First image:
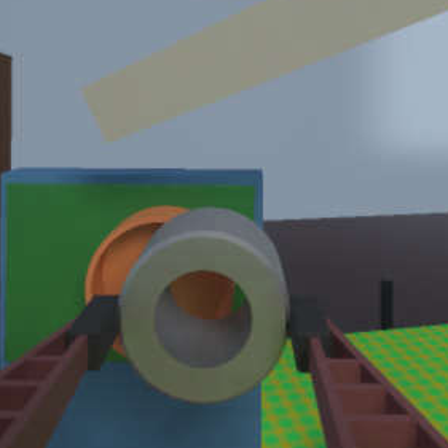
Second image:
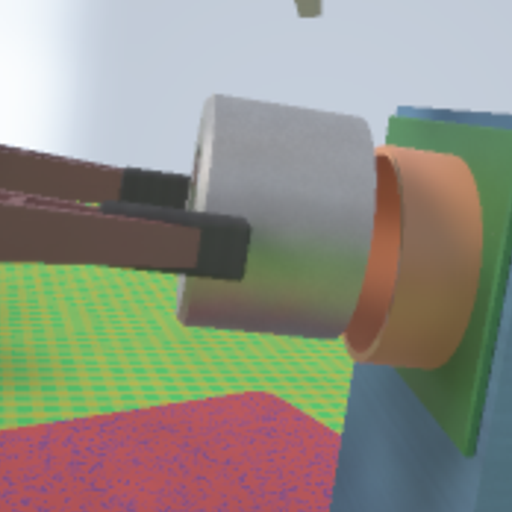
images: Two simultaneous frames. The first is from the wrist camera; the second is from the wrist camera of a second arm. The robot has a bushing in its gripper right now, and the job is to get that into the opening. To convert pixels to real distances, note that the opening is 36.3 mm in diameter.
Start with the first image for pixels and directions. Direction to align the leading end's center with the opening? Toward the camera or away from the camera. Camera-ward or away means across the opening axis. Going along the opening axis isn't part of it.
away

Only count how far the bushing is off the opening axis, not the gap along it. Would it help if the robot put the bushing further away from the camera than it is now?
Yes

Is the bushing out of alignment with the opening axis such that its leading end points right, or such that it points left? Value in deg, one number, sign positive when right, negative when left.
0

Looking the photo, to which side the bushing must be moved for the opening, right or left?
Left
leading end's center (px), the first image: (210, 279)
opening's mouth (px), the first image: (159, 290)
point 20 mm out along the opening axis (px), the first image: (146, 321)
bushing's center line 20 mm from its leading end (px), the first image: (204, 310)
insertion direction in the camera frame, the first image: [0.00, 0.00, 1.00]
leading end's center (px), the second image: (341, 227)
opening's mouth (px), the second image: (367, 252)
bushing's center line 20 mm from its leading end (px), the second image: (218, 211)
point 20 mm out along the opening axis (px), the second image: (259, 238)
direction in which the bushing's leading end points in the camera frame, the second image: [0.97, 0.13, 0.19]
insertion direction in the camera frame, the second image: [0.97, 0.13, 0.20]
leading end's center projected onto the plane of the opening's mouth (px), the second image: (394, 234)
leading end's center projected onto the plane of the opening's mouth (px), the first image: (211, 268)
